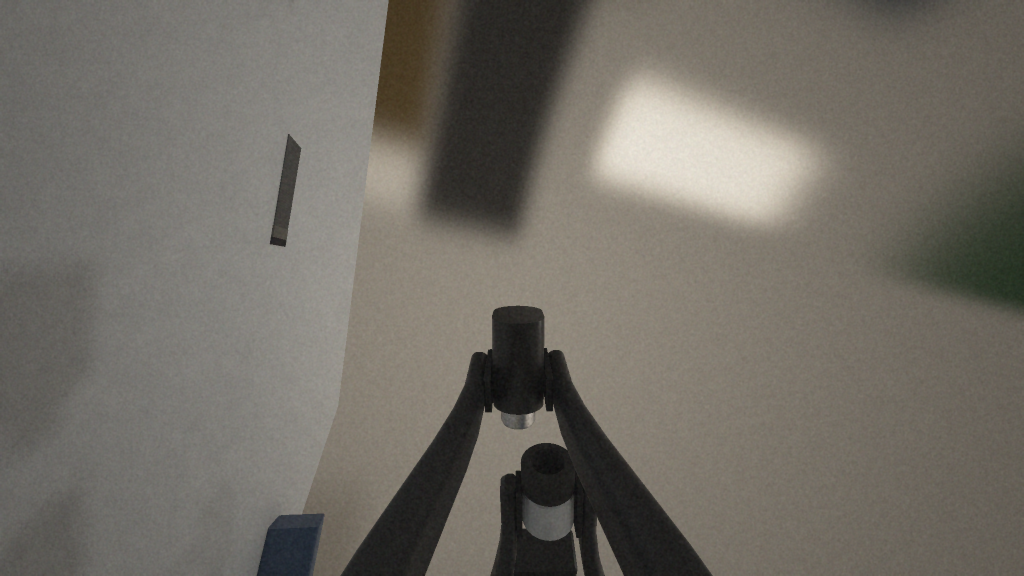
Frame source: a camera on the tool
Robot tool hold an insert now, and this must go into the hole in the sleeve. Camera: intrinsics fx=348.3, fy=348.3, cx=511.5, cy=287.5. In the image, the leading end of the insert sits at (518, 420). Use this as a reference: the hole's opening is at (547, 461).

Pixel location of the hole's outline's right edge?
(565, 461)
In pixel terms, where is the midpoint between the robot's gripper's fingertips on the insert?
(517, 362)
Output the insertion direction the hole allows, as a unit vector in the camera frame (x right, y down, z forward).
[0.03, 0.96, 0.28]
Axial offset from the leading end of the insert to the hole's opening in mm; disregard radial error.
18.1 mm
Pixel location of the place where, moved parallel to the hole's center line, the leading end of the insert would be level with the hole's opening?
(519, 469)
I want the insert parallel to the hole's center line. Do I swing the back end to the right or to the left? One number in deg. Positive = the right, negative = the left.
-1
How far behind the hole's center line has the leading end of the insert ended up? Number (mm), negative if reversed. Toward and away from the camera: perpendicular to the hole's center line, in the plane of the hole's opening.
-3.9
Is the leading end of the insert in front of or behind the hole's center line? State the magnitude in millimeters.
in front, 3.9 mm
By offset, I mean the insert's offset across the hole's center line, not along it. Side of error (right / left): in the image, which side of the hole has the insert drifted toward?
Left
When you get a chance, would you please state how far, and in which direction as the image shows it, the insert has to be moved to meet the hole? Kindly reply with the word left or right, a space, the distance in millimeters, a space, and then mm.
right 9.1 mm
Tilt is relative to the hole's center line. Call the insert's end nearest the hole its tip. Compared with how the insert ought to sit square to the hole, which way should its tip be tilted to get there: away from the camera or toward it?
Away from the camera
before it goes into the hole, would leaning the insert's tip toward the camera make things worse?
yes
